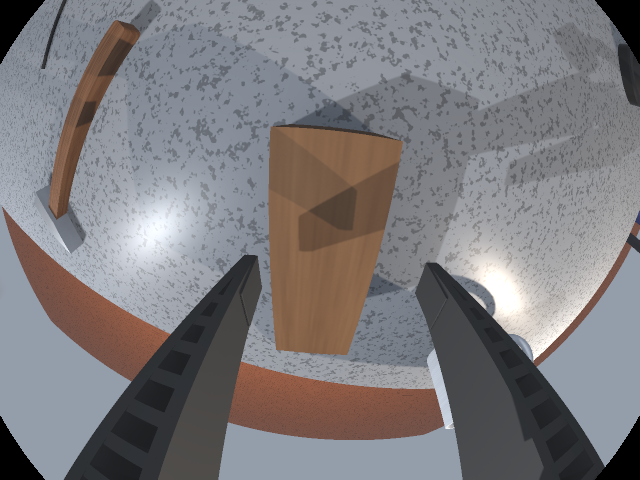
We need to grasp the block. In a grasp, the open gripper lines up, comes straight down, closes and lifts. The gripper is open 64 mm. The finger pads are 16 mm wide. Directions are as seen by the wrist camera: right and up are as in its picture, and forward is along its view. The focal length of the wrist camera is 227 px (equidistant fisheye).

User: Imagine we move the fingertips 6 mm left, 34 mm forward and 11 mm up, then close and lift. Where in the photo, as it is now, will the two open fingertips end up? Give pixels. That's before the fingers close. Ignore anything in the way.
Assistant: (265, 243) and (384, 249)

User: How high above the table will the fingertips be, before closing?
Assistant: 30 mm

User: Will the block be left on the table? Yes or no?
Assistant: No
